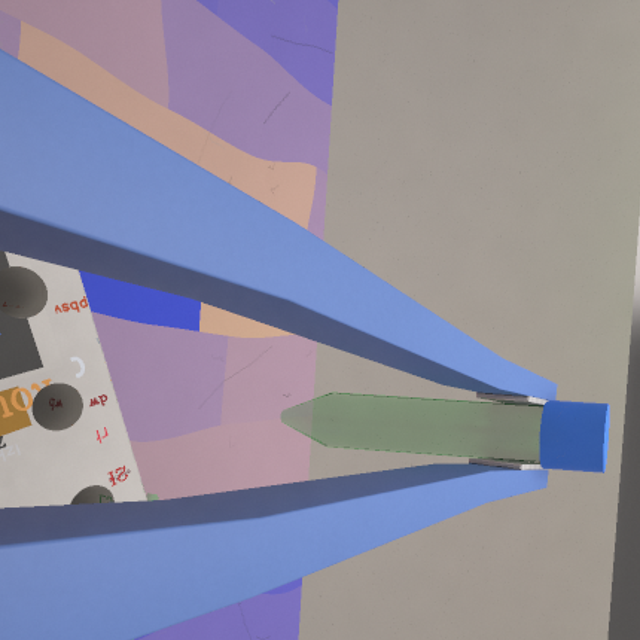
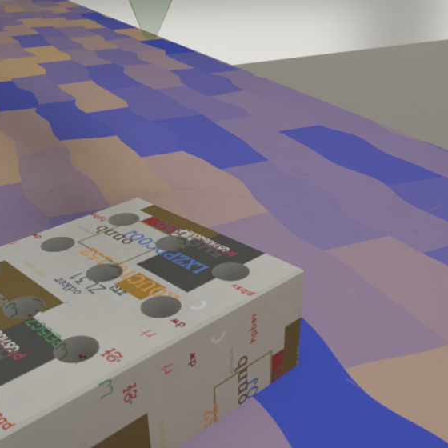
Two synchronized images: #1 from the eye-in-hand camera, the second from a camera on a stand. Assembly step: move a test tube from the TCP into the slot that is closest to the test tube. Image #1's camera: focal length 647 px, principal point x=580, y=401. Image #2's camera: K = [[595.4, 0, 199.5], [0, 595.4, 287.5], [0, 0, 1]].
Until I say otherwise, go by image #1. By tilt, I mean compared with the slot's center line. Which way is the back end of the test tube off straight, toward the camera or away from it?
Away from the camera, by 11°.
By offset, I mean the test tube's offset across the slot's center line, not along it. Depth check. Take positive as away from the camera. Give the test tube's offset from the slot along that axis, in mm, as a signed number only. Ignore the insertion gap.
-5
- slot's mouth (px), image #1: x=58, y=406
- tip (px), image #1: x=284, y=416
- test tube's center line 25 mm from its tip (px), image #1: x=379, y=423
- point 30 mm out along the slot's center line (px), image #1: x=134, y=415
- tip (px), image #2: x=150, y=37
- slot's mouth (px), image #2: x=160, y=306
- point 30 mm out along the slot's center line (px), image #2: x=154, y=227
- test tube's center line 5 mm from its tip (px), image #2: x=150, y=18
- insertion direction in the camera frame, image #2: [0.03, 0.86, 0.52]
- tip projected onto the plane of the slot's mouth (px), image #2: x=168, y=297
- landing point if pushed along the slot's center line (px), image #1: x=42, y=391
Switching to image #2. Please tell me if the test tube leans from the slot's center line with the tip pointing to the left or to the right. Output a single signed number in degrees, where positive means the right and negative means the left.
-4
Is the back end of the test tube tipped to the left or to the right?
right
